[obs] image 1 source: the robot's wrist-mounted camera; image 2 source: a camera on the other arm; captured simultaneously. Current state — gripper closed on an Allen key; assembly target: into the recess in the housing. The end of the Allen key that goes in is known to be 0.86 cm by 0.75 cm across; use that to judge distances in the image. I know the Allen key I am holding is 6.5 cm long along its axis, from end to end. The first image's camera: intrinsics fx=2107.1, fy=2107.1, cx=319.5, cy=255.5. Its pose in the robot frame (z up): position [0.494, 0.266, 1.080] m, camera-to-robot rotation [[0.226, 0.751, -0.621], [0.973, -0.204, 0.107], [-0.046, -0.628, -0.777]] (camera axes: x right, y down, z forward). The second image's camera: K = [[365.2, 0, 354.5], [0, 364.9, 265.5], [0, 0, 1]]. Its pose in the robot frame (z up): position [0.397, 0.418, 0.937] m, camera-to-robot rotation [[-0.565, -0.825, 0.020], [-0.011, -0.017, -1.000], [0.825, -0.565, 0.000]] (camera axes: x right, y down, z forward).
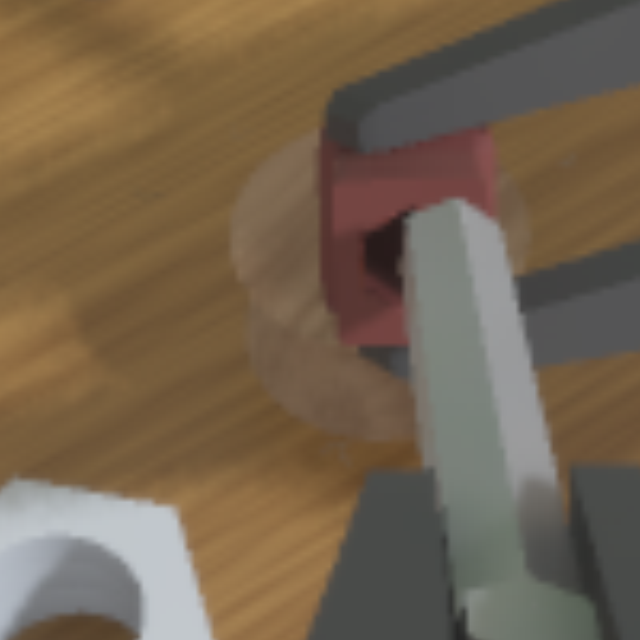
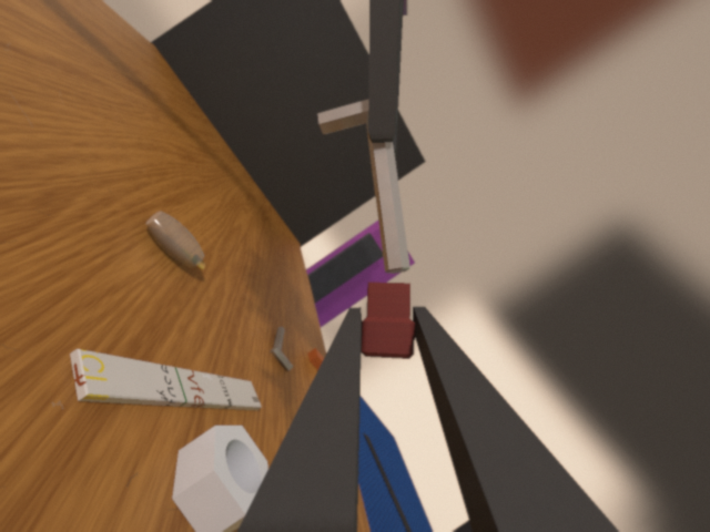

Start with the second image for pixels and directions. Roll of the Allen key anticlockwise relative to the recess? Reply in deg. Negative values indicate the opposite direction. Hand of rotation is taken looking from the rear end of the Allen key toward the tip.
-8

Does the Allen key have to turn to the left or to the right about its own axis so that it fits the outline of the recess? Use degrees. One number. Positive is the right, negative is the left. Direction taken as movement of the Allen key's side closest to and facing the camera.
8

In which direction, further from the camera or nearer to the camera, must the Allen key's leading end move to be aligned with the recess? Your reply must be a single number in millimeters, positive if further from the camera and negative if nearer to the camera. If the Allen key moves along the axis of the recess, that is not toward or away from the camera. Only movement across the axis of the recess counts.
3

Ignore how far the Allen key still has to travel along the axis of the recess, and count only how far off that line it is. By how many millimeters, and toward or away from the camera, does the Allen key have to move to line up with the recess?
3 mm away from the camera.

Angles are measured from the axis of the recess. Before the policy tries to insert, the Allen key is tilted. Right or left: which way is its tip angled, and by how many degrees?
Right, 9 degrees

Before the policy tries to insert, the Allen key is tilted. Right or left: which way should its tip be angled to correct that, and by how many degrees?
Left, 9 degrees
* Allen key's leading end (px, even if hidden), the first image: (449, 243)
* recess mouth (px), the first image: (411, 262)
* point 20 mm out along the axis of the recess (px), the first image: (417, 333)
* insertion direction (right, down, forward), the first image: [0.02, -0.26, 0.97]
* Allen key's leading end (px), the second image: (397, 271)
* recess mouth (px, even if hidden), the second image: (389, 285)
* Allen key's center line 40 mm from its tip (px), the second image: (383, 162)
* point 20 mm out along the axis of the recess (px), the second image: (391, 229)
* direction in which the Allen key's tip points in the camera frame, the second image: [0.11, 0.98, -0.19]
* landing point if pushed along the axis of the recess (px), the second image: (397, 284)
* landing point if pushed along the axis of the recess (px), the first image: (447, 230)

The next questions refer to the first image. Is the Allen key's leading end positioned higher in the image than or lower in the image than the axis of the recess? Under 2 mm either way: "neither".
higher

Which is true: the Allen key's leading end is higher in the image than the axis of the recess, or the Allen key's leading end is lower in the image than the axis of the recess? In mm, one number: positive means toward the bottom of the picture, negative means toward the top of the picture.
-3
